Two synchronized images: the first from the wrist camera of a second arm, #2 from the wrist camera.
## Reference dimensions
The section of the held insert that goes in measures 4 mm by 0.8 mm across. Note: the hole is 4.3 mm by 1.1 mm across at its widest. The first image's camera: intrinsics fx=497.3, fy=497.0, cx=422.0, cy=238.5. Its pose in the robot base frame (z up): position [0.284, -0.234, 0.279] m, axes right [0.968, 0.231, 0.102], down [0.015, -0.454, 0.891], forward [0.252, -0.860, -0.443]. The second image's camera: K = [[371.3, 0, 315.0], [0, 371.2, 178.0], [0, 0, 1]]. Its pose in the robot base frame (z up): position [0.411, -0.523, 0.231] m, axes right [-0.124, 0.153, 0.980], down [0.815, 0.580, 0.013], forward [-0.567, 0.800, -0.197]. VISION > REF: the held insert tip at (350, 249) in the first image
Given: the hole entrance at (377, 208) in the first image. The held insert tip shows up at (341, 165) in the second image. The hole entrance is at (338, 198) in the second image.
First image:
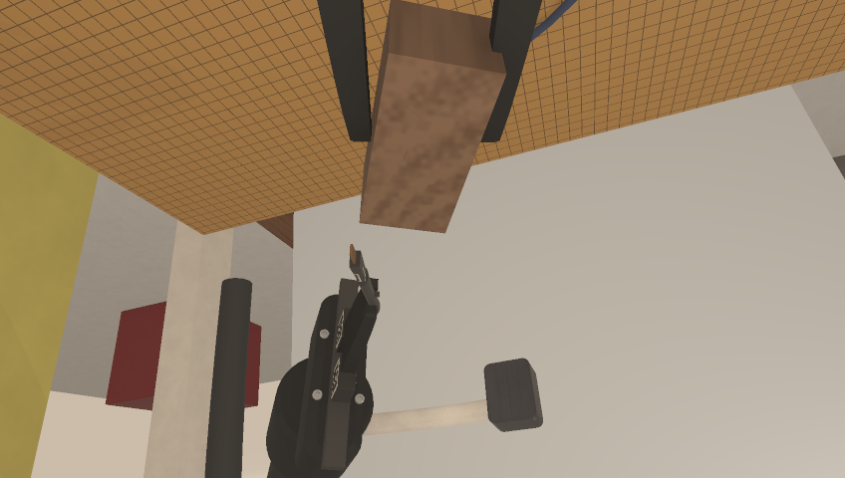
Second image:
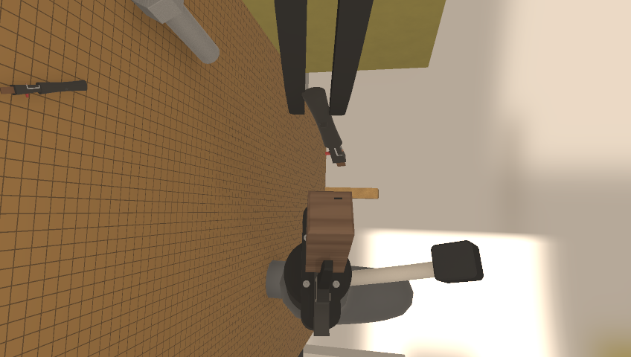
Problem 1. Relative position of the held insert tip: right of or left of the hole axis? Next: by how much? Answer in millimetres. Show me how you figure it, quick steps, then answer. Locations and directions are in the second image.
Tip at (341, 165), hole at (338, 198)
Gap along the axis ≈ 21.0 mm
Pushed straight in, it lands at (337, 189)
Its miss has a component of 2.0 px left
Scale that way ≈ 1.9 px/mm
Offset = 2.0 / 1.9 = 1.1 mm
Answer: 1.1 mm left

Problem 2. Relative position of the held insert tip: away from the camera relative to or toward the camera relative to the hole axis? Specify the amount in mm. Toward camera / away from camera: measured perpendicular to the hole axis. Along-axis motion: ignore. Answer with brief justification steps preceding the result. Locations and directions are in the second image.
The second image: tip at (341, 165), hole at (338, 198)
The first image: tip at (350, 249), hole at (377, 208)
Let g be the gap along the axis, d the offset away from the second image's camera, and s the offset to the right in the second image
s ≈ -1.1 mm
In the second image it looks 16.0 mm out along the axis: 0.53 g + 0.85 d = 16.0
In the first image it looks -5.8 mm across the axis (right is positive): -0.96 d + 0.29 s = -5.8
Solving: g = 21.0 mm, d = 5.7 mm
Answer: 5.7 mm away

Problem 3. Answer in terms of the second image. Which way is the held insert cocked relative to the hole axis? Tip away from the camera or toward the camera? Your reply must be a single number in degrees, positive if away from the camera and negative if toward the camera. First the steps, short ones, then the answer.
Tip at (341, 165)
50 mm back along its center line: (321, 114)
If it were straight, that would be at (354, 86)
The difference has a component of 26.8 px toward the camera
At about 1.91 px/mm, that's 26.8 / 1.91 = 14.0 mm
Its back end leans asin(14.0 / 50) = 16° that way, so its tip points away from the camera
Answer: +16

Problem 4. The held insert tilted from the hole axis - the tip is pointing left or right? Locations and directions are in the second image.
right

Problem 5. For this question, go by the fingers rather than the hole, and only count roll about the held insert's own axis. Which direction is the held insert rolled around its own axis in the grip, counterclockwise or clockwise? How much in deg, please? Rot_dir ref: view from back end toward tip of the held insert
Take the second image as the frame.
2° counterclockwise

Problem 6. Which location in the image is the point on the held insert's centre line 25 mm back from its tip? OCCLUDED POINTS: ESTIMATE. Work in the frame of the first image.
(362, 275)

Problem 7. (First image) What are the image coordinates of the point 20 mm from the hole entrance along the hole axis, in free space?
(369, 249)

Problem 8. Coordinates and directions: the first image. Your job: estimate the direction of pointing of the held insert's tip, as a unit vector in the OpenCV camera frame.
[-0.04, -0.42, -0.91]

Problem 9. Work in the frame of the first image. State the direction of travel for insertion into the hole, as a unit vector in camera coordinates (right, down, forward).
[0.21, -0.62, -0.76]

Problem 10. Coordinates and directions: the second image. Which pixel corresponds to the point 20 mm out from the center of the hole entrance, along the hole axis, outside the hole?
(342, 176)

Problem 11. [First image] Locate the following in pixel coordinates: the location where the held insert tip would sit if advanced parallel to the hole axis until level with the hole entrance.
(357, 206)

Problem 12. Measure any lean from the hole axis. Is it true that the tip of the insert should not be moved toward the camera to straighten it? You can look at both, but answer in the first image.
Yes

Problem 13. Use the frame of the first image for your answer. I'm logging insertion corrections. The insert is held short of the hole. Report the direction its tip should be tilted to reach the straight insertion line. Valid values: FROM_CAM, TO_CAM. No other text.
FROM_CAM
